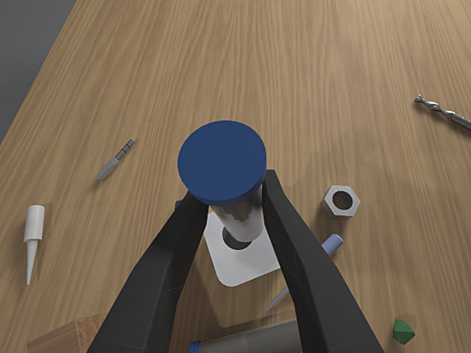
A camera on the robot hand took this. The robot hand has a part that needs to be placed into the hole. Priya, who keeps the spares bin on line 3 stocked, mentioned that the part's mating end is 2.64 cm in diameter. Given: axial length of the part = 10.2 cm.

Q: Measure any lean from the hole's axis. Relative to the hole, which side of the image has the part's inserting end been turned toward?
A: Right
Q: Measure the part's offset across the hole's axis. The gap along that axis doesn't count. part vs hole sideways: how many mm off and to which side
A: 5.1 mm, right
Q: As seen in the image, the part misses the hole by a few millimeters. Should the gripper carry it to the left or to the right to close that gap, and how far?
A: To the left, 5.1 mm
